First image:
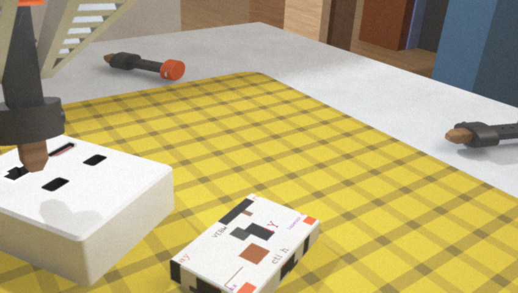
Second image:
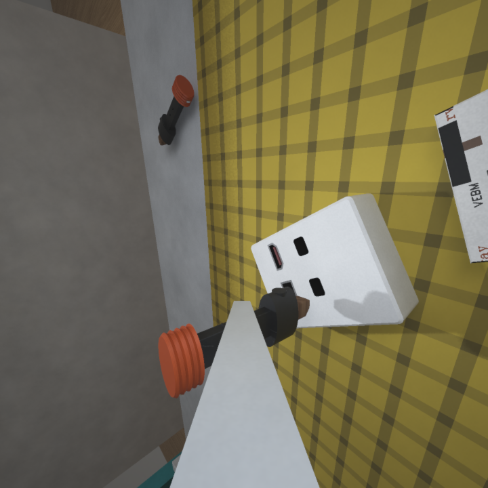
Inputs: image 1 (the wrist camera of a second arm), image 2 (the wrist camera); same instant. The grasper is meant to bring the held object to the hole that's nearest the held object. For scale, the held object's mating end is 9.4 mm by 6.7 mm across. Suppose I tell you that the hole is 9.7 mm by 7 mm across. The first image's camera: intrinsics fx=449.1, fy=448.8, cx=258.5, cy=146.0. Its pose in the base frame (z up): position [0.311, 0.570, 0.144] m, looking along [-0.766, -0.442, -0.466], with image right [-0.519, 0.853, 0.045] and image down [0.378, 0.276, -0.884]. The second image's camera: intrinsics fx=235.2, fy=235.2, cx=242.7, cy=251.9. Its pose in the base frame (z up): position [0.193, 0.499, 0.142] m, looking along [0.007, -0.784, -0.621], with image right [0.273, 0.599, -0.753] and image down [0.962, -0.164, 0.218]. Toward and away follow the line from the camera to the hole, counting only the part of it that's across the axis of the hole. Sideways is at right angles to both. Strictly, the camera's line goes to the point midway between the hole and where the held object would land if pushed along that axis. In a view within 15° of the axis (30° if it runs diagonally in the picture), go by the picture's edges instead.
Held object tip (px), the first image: [35, 170]
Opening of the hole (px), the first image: [55, 184]
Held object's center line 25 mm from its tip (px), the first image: [25, 108]
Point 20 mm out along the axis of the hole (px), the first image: [46, 139]
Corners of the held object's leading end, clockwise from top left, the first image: [28, 170], [41, 167], [43, 170], [30, 173]
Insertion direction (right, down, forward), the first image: [-0.04, 0.88, 0.47]
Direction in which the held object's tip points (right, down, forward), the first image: [-0.05, 0.92, 0.40]
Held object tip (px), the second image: [306, 303]
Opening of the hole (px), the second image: [316, 287]
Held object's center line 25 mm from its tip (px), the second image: [270, 319]
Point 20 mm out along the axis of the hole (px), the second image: [292, 300]
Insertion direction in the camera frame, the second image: [0.75, -0.22, 0.62]
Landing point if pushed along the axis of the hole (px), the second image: [316, 297]
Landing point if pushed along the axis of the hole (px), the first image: [40, 188]
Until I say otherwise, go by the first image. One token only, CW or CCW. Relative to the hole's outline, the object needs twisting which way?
CCW
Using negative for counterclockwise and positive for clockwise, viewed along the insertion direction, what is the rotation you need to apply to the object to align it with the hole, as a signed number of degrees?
-27°
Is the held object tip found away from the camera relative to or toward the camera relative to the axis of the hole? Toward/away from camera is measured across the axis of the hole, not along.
Toward
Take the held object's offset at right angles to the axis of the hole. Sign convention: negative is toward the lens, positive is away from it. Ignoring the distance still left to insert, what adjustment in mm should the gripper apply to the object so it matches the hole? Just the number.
1
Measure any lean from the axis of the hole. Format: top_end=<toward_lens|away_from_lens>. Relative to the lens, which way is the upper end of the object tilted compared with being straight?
top_end=away_from_lens
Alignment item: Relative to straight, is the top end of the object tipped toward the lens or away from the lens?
The top end is tipped 4° away from the lens.
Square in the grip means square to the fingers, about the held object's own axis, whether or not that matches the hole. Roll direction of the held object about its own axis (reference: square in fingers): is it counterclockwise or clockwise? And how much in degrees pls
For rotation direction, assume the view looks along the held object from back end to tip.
0°
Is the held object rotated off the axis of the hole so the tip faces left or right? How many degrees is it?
Left, 2°
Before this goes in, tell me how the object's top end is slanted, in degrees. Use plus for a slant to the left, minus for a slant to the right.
-2°
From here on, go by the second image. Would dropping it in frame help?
No
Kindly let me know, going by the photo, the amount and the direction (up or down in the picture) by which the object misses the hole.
Down, 4 mm
